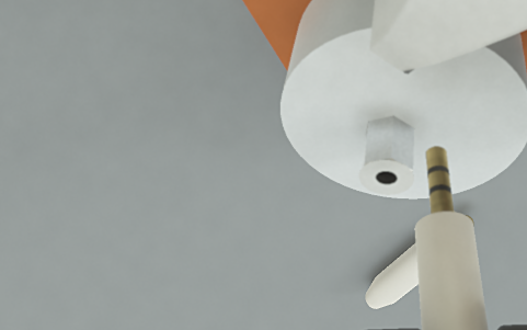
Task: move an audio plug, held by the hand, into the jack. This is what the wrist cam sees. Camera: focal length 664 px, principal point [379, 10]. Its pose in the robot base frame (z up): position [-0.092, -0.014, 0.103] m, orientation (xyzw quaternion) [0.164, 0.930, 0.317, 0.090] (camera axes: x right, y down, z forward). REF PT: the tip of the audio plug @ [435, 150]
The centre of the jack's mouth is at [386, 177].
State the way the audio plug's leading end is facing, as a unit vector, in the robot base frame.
[0.06, -0.08, -1.00]
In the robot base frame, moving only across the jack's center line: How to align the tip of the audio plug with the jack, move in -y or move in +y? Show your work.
Move right ≈ -8.1 mm, along [-0.93, 0.35, 0.00]
Move away from the camera ≈ 8.0 mm, along [0.35, 0.93, 0.00]
y: -8.1 × 0.35 + 8.0 × 0.93 = 4.6 mm
Answer: +y
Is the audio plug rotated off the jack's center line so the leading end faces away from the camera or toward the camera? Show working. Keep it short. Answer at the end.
If it were straight, the audio plug would be seen about 50° from end-on
It's seen about 53° from end-on
Its rear end leans 53 - 50 = 3° away from the camera, so its leading end points toward the camera
Answer: Toward
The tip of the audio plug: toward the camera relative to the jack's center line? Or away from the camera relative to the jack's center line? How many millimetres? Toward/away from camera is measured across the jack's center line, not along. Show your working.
Leading end at [435, 150], jack at [386, 177]
Gap along the axis ≈ 0.3 mm
Pushed straight in, it lands at [435, 149]
Its miss has a component of 30.7 px toward the camera
Scale that way ≈ 3.82 px/mm
Offset = 30.7 / 3.82 = 8.0 mm
Answer: 8.0 mm toward
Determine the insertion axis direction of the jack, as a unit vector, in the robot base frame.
[0.00, 0.00, -1.00]
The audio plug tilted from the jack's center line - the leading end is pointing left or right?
Left
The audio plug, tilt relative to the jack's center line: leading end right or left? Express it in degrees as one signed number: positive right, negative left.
-5
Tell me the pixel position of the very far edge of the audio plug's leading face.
[435, 154]
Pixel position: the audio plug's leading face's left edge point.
[428, 150]
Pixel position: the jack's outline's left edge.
[375, 177]
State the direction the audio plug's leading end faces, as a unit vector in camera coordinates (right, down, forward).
[-0.02, -0.66, 0.75]
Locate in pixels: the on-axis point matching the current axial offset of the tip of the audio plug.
[386, 178]
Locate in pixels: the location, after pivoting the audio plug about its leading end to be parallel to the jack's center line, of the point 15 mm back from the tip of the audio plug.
[436, 230]
